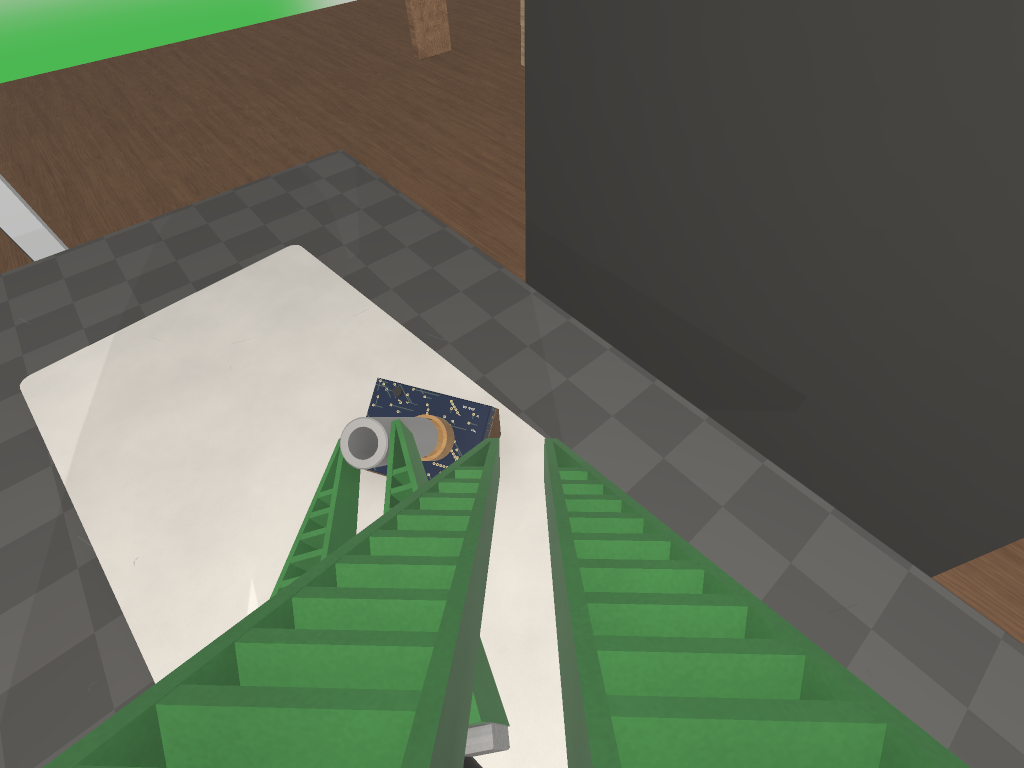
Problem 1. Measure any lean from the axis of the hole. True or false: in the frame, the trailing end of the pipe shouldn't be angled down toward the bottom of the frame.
True
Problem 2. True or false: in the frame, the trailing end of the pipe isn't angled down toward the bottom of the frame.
False
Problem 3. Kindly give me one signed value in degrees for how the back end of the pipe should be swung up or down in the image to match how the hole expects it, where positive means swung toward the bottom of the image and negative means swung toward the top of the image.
-5°
